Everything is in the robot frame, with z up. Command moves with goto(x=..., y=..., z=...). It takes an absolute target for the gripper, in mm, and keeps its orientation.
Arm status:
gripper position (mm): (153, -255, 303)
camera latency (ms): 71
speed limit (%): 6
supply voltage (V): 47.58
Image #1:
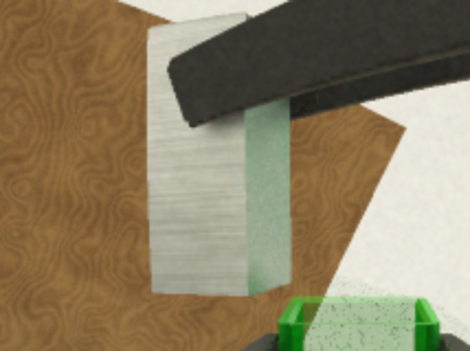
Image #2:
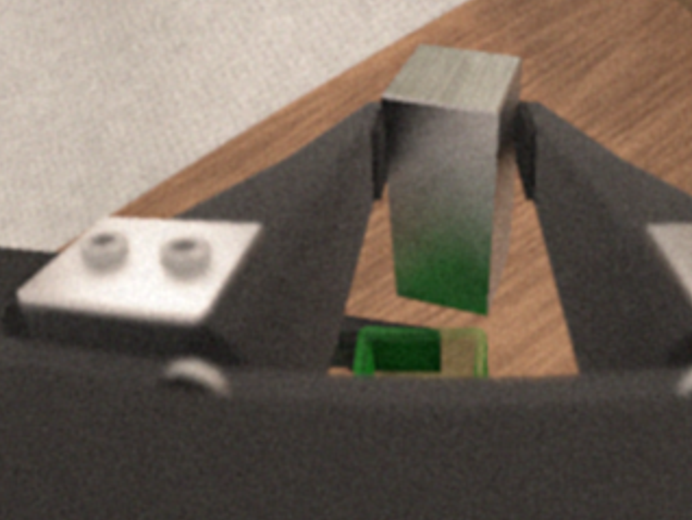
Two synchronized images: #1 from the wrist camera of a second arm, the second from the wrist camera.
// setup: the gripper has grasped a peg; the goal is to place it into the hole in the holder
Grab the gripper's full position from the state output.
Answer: (153, -255, 303)
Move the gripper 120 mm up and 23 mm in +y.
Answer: goto(x=153, y=-232, z=423)
